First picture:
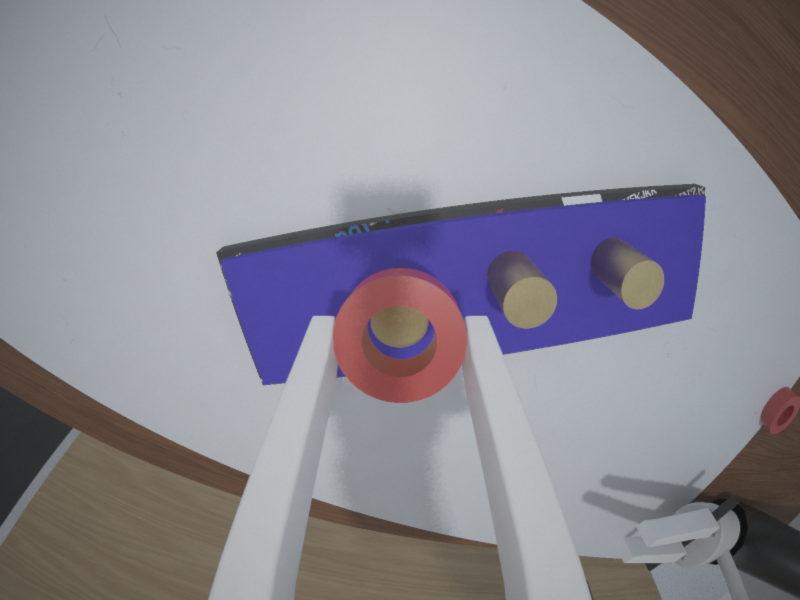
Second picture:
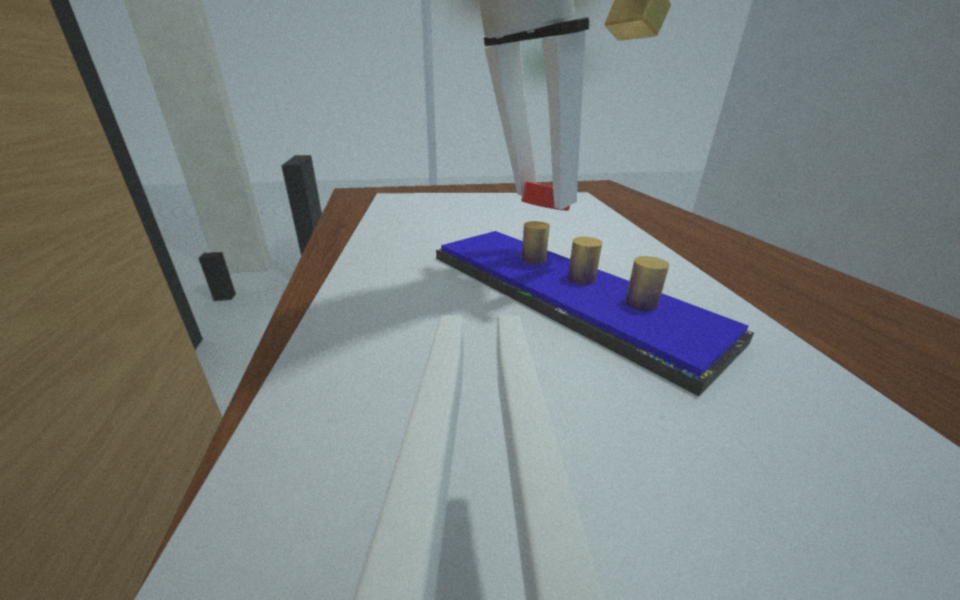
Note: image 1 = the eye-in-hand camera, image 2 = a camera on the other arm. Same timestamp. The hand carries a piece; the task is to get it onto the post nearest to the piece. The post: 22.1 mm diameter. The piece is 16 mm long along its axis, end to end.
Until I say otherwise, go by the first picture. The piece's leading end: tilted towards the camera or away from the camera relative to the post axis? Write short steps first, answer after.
If it were straight, the piece would be seen about 29° from end-on
It's seen about 17° from end-on
Its back end leans 29 - 17 = 12° towards the camera, so its leading end points away from the camera
Answer: away
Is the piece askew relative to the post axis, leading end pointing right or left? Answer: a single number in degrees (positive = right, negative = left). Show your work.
Leading end at [401, 327]
10 mm back along its center line: [400, 336]
If it were straight, that would be at [401, 342]
The difference has a component of 1.2 px left
At about 3.14 px/mm, that's 1.2 / 3.14 = 0.4 mm
Its back end leans asin(0.4 / 10) = 2° that way, so its leading end points right
Answer: 2
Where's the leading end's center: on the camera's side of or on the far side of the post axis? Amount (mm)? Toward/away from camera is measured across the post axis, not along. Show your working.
The first picture: leading end at [401, 327], post at [399, 322]
The second picture: leading end at [544, 205], post at [536, 224]
Let g be the gap along the axis, d the offset away from the first picture's camera, and s the offset to the right in the first picture
s ≈ 0.5 mm
In the first picture it looks 1.7 mm out along the axis: 0.47 g + 0.88 d = 1.7
In the second picture it looks 16.2 mm out along the axis: 0.96 g - 0.19 d - 0.22 s = 16.2
Solving: g = 15.7 mm, d = -6.5 mm
Answer: camera's side, 6.5 mm
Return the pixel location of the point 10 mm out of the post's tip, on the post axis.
[399, 335]
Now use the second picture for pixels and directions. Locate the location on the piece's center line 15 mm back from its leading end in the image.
[549, 187]
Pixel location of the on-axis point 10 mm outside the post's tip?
[537, 213]
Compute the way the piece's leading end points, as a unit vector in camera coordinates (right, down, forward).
[-0.18, 0.92, 0.34]
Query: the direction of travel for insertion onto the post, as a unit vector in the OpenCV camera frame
[-0.02, 0.88, 0.48]
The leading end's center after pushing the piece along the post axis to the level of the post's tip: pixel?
[543, 223]
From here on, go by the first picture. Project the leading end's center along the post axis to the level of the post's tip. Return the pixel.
[400, 307]
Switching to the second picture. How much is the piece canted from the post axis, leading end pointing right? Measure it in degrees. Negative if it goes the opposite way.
-8
